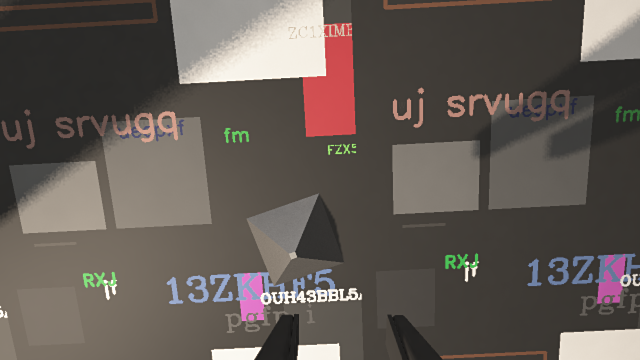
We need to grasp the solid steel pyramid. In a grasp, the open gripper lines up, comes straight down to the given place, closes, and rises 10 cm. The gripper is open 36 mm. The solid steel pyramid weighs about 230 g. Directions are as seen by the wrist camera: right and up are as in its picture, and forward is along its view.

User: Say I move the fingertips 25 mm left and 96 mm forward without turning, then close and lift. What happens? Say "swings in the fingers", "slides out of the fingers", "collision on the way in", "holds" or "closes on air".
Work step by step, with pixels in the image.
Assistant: Open fingertips: (270, 269) and (323, 269)
Their height above the table: 15 mm
Way in: clear.
The fingers overlap it by 7 mm from their tips.
They meet a corner or a slope.
That's too steep for friction to hold.
Answer: slides out of the fingers

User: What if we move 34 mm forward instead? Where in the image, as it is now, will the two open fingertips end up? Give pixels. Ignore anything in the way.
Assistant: (302, 300) and (373, 301)

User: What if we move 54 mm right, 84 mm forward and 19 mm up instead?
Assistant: (388, 244) and (444, 244)

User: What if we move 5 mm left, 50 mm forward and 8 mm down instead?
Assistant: (295, 305) and (360, 305)

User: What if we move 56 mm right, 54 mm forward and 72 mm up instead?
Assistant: (403, 162) and (466, 162)
